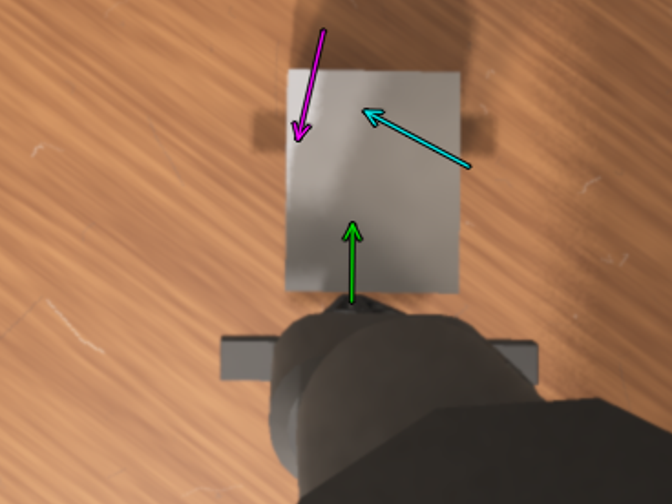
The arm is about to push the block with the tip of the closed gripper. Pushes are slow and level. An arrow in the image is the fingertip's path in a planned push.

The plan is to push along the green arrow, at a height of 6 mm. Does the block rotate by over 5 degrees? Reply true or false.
false
